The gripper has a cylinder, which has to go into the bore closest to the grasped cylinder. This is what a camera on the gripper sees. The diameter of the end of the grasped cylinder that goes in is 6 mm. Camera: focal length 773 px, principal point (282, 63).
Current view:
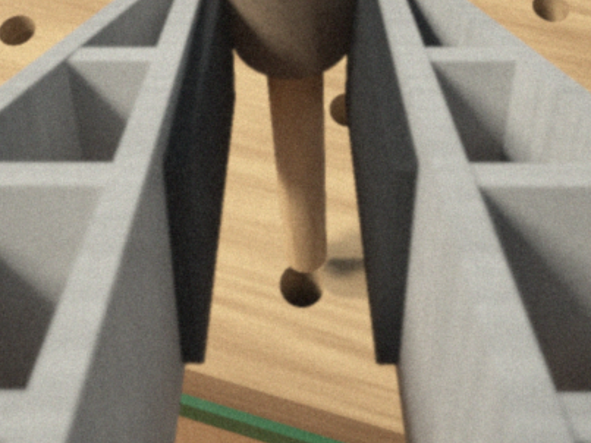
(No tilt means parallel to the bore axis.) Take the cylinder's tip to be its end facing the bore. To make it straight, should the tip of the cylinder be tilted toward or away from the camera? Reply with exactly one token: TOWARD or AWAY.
AWAY
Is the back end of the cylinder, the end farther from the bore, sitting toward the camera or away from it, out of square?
Away from it
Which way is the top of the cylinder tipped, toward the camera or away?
away
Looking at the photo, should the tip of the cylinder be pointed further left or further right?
It should be pointed further left.
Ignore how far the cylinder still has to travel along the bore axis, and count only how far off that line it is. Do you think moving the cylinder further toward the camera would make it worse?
No
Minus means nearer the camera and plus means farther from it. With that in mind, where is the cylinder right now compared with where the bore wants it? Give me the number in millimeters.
+2 mm
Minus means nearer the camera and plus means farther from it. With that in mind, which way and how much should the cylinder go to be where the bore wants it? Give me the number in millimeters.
-2 mm
